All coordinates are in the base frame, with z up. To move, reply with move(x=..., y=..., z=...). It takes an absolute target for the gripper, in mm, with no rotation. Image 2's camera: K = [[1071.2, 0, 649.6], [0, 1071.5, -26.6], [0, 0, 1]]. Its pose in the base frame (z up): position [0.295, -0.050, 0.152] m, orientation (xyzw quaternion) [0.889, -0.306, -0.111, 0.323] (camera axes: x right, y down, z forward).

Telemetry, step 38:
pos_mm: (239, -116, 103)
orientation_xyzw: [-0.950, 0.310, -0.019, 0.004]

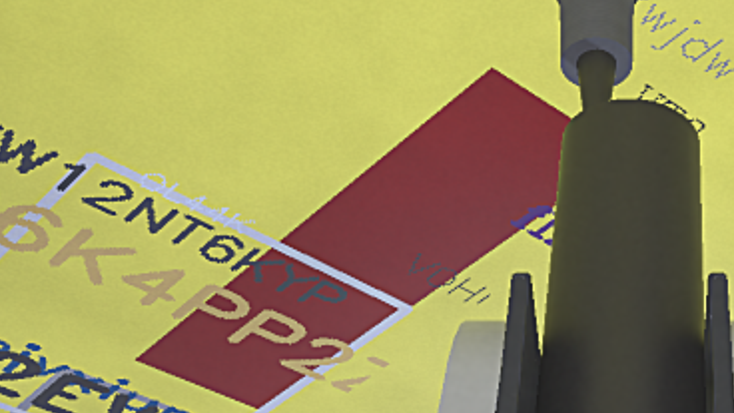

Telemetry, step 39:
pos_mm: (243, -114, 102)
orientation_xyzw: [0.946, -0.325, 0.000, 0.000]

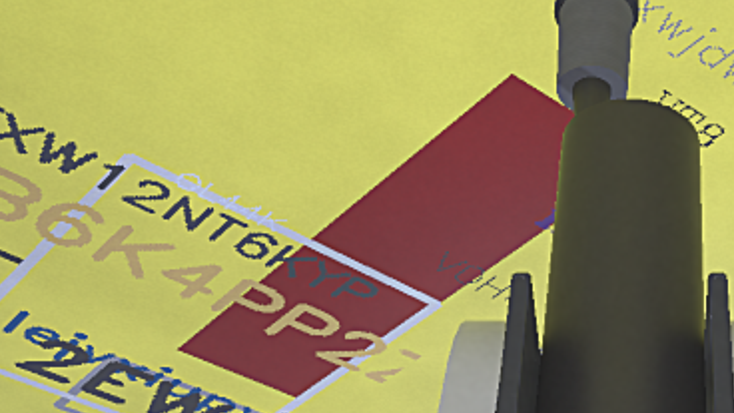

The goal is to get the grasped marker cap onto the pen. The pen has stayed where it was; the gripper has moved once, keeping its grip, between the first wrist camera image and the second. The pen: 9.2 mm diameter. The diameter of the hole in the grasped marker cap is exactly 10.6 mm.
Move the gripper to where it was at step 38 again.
move(x=239, y=-116, z=103)

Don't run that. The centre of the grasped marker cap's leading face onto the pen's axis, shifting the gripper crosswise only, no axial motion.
move(x=234, y=-118, z=102)
